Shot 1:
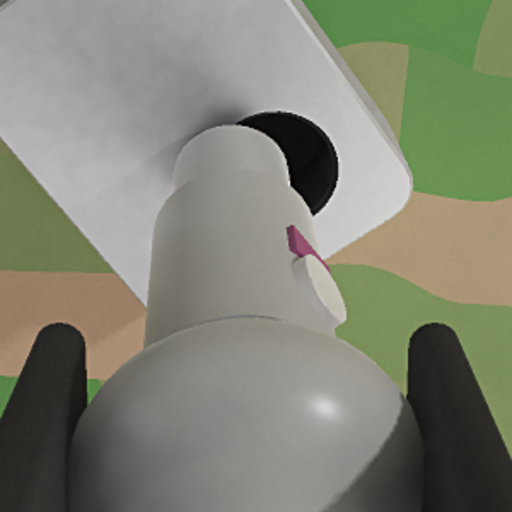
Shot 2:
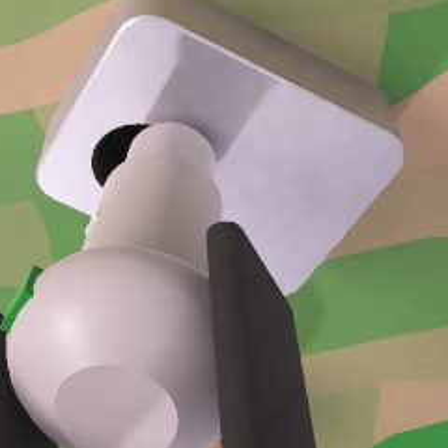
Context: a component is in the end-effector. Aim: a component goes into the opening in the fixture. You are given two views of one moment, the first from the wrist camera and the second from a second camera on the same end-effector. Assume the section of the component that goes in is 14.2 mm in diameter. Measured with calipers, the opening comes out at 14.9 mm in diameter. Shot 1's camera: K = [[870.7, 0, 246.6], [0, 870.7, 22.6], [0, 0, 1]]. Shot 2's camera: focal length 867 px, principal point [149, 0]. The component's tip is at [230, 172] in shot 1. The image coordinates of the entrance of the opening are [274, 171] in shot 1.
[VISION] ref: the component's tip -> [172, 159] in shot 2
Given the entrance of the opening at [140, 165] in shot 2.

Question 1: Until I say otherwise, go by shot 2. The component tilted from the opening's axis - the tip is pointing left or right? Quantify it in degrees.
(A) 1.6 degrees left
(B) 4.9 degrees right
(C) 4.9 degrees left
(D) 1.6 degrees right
B
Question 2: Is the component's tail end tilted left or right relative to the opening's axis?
left
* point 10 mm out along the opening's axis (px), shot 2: [136, 205]
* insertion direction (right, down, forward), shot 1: [-0.02, -0.28, 0.96]
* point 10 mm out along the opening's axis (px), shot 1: [278, 209]
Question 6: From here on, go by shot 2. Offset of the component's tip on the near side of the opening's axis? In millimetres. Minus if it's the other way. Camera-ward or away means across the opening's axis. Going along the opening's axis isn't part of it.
2
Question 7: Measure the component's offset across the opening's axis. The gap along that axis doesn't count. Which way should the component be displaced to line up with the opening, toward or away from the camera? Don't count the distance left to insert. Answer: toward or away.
away
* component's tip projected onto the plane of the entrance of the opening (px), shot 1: [230, 168]
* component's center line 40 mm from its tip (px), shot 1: [245, 440]
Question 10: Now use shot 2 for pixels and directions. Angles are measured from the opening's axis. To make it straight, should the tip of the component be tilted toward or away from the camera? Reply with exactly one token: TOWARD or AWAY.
TOWARD
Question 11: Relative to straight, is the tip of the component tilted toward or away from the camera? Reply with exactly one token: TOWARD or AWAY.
AWAY
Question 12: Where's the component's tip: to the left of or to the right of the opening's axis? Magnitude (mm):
right, 5 mm
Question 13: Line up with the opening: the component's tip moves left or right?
left
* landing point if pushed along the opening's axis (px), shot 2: [172, 155]
